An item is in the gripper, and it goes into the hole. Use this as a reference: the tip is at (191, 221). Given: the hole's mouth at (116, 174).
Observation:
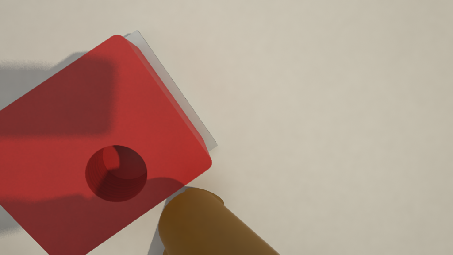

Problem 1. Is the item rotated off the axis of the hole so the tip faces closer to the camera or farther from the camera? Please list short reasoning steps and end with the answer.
Tip at (191, 221)
20 mm back along its center line: (208, 244)
If it were straight, that would be at (193, 248)
The difference has a component of 4.6 px closer to the camera
At about 2.56 px/mm, that's 4.6 / 2.56 = 1.8 mm
Its back end leans asin(1.8 / 20) = 5° that way, so its tip points farther from the camera
Final answer: farther
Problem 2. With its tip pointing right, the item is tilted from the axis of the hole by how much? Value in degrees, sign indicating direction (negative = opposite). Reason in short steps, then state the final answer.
Tip at (191, 221)
20 mm back along its center line: (208, 244)
If it were straight, that would be at (193, 248)
The difference has a component of 14.2 px right
At about 2.68 px/mm, that's 14.2 / 2.68 = 5.3 mm
Its back end leans asin(5.3 / 20) = 15° that way, so its tip points left
Final answer: -15
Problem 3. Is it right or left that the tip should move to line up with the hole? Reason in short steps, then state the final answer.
Tip at (191, 221), hole at (116, 174)
Gap along the axis ≈ 24.9 mm
Pushed straight in, it lands at (189, 198)
Its miss has a component of 76.0 px right
Scale that way ≈ 2.04 px/mm
Offset = 76.0 / 2.04 = 37.3 mm
Final answer: left
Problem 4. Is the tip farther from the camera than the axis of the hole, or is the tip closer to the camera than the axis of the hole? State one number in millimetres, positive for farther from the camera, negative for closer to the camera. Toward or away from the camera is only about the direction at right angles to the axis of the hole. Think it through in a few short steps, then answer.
Tip at (191, 221), hole at (116, 174)
Gap along the axis ≈ 24.9 mm
Pushed straight in, it lands at (189, 198)
Its miss has a component of 11.5 px farther from the camera
Scale that way ≈ 1.92 px/mm
Offset = 11.5 / 1.92 = 6.0 mm
Final answer: 6.0
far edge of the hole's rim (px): (111, 201)
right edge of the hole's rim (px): (146, 179)
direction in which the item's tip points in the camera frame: [-0.43, -0.13, 0.89]
